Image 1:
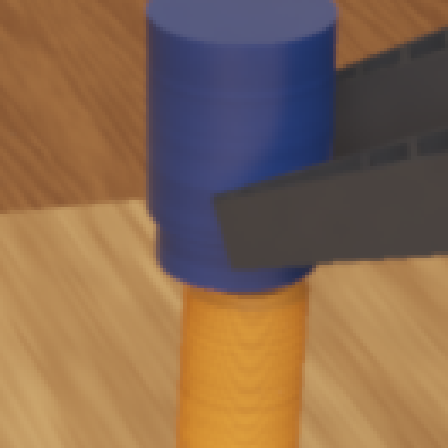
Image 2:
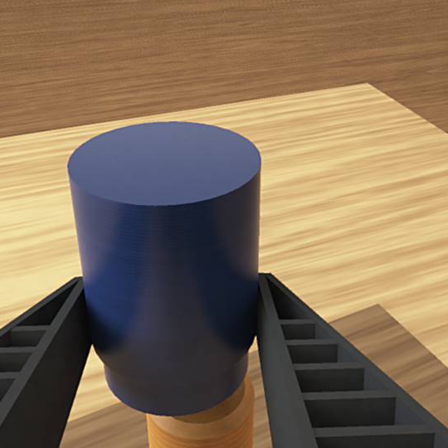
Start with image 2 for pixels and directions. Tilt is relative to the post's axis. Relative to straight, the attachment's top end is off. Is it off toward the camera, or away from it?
away
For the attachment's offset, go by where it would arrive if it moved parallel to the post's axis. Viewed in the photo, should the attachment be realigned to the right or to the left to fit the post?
Right
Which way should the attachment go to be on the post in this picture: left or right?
right
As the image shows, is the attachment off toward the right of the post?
No
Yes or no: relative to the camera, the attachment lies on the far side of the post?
Yes
